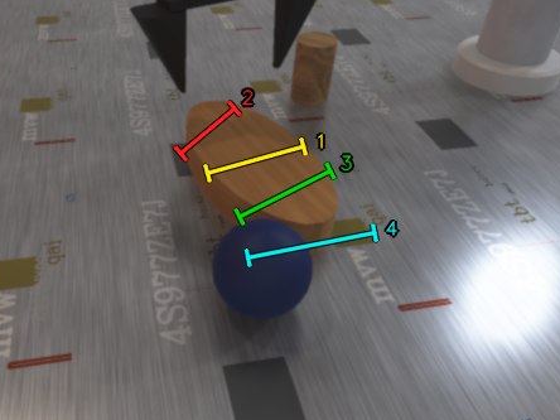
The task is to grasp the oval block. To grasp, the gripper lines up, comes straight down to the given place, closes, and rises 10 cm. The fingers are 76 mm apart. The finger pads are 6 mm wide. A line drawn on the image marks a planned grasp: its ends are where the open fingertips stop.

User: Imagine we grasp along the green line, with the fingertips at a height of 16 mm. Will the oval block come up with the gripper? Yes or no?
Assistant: Yes
